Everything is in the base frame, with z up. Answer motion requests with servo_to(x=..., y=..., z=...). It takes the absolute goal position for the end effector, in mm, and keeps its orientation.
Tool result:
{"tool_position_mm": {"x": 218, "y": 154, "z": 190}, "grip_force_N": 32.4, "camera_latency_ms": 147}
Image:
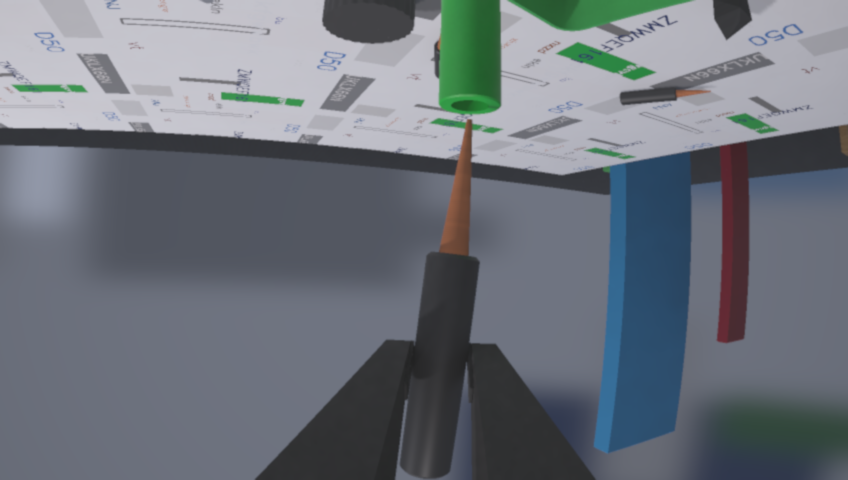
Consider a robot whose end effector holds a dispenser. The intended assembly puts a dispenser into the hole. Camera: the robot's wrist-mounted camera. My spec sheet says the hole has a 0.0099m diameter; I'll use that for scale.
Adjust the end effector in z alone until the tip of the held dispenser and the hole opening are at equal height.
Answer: servo_to(x=218, y=154, z=186)
